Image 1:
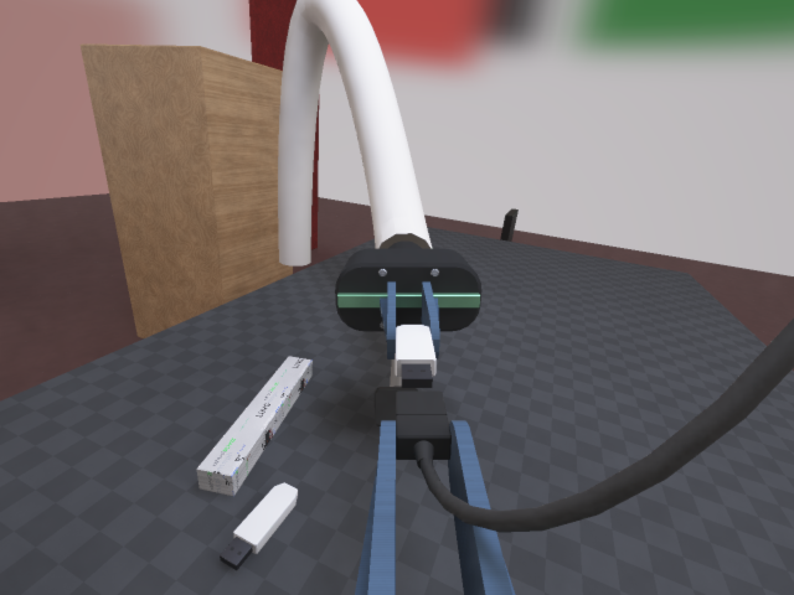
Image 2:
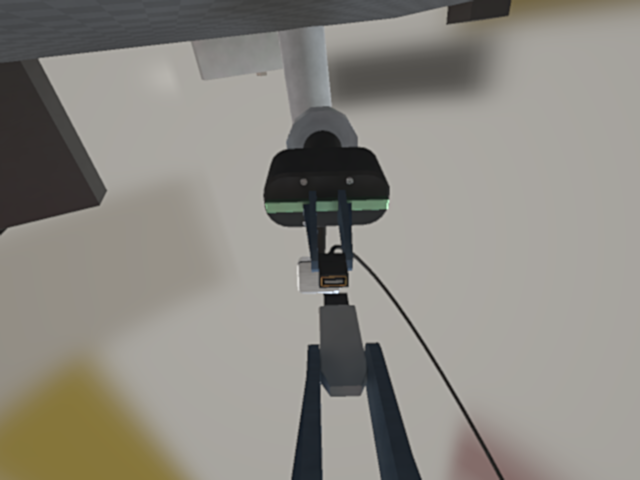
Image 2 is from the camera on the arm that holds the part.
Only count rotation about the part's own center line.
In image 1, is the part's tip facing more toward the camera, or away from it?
Toward
